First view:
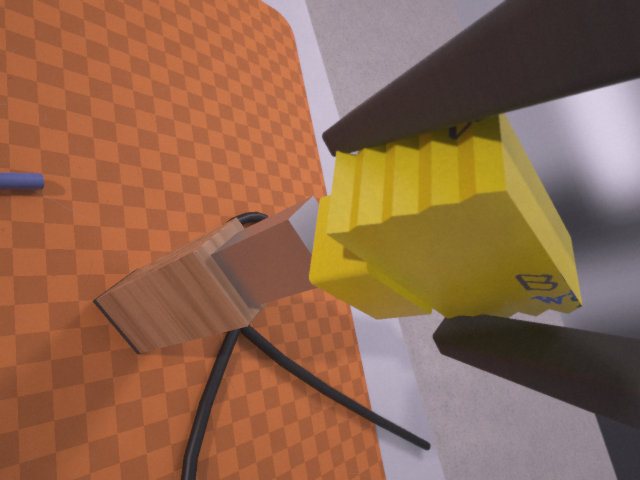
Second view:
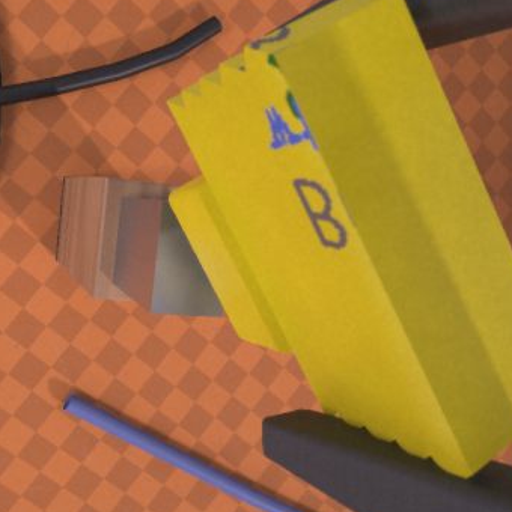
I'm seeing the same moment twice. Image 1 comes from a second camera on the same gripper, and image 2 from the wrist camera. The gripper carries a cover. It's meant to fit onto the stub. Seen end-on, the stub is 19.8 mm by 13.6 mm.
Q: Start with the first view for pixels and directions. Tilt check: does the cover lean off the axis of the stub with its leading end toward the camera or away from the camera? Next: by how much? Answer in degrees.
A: toward, 1°
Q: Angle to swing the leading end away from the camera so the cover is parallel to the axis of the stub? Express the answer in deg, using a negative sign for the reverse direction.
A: 1
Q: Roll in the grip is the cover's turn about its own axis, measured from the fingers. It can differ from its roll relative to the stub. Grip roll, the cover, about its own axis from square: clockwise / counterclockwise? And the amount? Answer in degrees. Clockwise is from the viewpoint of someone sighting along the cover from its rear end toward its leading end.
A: counterclockwise, 29°
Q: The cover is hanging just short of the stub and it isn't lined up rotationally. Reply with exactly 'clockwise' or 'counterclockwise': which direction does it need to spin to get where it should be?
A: clockwise
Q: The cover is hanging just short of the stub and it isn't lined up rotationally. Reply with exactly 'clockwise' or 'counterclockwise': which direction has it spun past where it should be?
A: counterclockwise
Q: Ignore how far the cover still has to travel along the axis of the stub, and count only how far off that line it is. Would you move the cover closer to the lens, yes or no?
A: No
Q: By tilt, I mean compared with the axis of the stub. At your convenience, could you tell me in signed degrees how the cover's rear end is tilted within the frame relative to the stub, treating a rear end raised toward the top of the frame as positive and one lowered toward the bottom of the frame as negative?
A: -5°
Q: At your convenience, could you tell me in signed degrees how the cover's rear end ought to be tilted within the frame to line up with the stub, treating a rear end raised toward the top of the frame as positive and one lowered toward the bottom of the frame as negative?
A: +5°
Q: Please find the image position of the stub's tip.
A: (321, 238)
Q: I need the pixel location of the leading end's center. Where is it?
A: (350, 261)
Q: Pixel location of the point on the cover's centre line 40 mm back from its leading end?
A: (533, 223)
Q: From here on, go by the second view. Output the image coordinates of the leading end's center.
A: (255, 238)
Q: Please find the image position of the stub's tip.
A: (192, 260)
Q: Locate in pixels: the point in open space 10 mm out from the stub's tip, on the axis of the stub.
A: (212, 268)
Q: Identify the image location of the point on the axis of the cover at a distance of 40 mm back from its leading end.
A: (421, 237)
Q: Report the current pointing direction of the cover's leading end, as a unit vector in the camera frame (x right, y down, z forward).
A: [-0.30, 0.00, 0.95]
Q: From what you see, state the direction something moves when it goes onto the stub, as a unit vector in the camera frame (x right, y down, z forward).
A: [-0.28, -0.10, 0.95]
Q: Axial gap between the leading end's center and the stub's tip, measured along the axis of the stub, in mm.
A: 10 mm
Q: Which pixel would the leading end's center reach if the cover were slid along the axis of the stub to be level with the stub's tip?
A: (233, 234)
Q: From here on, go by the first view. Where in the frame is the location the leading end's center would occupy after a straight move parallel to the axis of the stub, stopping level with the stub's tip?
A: (320, 270)
